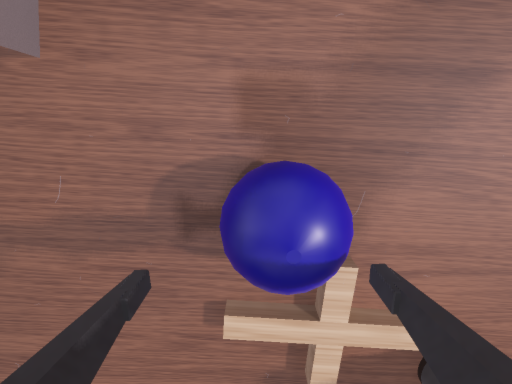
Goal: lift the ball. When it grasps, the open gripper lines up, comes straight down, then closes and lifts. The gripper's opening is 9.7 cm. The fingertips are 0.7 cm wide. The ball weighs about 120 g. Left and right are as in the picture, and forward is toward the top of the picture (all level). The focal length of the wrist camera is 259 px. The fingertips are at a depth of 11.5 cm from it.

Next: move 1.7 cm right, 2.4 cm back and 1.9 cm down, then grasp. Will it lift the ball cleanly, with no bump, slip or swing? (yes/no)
no

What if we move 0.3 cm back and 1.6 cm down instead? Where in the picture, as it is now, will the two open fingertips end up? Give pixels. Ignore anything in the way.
[163, 265] and [355, 261]

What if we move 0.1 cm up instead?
[149, 280] and [370, 274]

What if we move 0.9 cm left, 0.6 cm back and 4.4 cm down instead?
[165, 246] and [323, 242]

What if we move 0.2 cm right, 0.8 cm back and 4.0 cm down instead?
[181, 252] and [342, 248]

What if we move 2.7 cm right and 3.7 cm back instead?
[213, 346] and [416, 342]

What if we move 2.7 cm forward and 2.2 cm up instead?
[117, 245] and [405, 238]

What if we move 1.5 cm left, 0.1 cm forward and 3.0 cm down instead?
[144, 246] and [318, 241]

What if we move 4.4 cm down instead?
[178, 237] and [338, 233]
